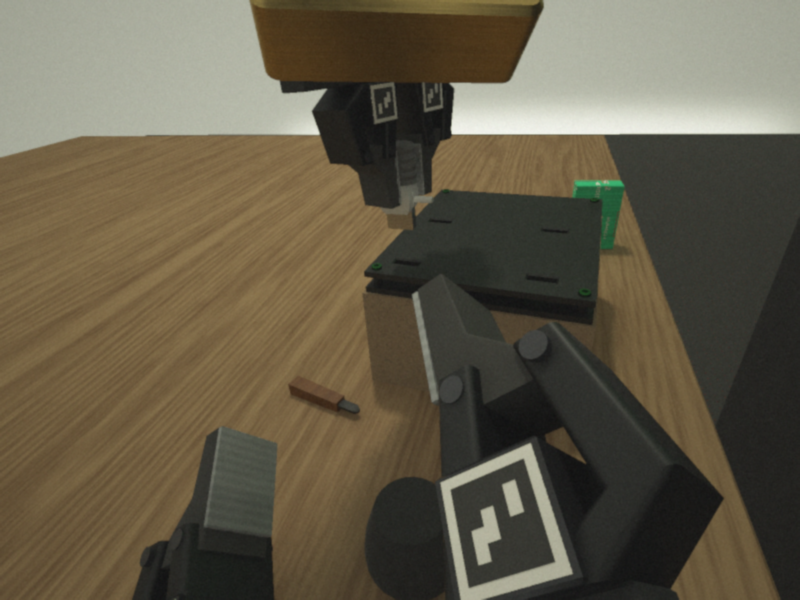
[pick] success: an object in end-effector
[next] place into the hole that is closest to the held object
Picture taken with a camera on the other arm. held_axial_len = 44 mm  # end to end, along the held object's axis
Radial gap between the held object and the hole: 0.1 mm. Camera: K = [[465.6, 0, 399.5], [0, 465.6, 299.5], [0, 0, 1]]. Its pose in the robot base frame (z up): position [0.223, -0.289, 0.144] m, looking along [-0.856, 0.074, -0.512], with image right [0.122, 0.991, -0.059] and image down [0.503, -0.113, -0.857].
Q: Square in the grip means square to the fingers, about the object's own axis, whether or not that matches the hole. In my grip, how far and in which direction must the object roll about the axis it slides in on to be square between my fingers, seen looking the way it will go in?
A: 19° clockwise

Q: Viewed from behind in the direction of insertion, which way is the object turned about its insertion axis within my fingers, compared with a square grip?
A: Anticlockwise

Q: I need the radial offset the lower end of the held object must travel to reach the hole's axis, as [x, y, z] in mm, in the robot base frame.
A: [-1.0, 1.5, 0.0]

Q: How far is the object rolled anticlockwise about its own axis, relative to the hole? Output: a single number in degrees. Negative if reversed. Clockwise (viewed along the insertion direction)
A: 0

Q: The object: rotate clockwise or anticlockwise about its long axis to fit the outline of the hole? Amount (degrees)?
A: 0 degrees

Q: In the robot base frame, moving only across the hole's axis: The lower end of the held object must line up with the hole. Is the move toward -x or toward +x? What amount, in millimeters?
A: -x, 1.0 mm

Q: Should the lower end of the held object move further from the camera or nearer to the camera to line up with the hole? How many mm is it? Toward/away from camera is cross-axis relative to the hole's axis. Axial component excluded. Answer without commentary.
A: further, 1.2 mm

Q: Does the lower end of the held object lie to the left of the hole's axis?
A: yes

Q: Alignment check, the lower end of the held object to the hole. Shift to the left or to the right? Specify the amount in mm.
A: right, 1.4 mm

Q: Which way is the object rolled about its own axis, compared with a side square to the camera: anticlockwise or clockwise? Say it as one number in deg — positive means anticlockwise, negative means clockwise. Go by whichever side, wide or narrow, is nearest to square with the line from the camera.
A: -23

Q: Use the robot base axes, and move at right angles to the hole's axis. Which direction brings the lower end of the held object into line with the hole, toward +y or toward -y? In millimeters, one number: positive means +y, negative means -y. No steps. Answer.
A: +1.5

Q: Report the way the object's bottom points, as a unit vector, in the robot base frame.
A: [0.01, 0.03, -1.00]

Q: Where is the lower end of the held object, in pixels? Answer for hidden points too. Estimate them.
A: [402, 227]

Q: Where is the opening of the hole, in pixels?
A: [406, 262]

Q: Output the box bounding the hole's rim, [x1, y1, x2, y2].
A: [393, 258, 420, 265]

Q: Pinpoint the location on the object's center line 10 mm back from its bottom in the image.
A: [400, 209]

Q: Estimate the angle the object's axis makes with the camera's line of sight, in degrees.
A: 68 degrees

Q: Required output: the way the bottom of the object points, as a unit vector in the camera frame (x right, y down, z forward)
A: [0.09, 0.86, 0.50]

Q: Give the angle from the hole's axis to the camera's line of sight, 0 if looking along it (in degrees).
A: 64 degrees

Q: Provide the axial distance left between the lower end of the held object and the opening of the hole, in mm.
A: 21.4 mm

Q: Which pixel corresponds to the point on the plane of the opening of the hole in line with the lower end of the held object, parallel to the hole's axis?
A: [404, 263]
